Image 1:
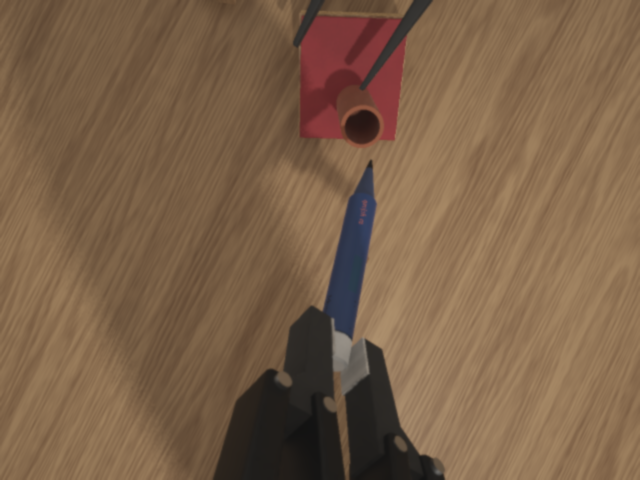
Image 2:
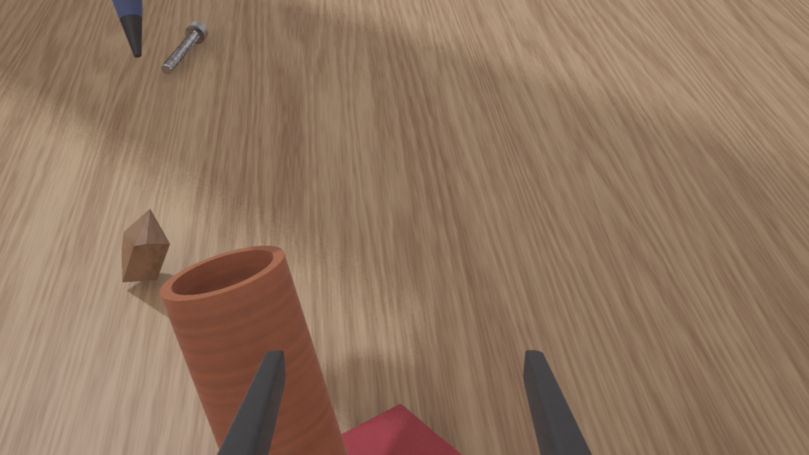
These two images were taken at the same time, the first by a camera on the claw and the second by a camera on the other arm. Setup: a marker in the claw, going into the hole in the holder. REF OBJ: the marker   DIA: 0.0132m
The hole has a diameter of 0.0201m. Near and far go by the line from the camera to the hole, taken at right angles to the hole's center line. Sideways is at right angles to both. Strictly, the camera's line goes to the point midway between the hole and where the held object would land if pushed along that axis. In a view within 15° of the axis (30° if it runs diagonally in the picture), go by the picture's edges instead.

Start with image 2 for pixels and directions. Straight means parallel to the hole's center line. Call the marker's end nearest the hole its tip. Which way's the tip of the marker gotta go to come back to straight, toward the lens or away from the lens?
Away
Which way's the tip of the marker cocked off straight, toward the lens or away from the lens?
Toward
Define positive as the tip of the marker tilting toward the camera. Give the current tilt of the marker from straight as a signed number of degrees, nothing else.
26
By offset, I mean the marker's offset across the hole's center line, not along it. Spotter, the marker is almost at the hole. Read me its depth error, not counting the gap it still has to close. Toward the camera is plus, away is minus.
-4.8 mm
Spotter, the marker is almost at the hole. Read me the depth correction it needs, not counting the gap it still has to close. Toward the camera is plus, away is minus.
+4.8 mm
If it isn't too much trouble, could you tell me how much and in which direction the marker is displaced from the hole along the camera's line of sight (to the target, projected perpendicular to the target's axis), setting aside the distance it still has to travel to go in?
4.8 mm away from the camera
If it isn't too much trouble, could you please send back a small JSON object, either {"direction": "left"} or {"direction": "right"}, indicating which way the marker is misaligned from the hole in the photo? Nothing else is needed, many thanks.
{"direction": "left"}
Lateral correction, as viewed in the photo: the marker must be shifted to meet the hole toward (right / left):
Right
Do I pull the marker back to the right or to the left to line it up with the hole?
right
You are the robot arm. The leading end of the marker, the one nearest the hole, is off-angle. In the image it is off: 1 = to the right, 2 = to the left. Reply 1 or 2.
2
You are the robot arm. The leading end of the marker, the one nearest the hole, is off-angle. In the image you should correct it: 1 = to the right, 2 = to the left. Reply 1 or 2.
1
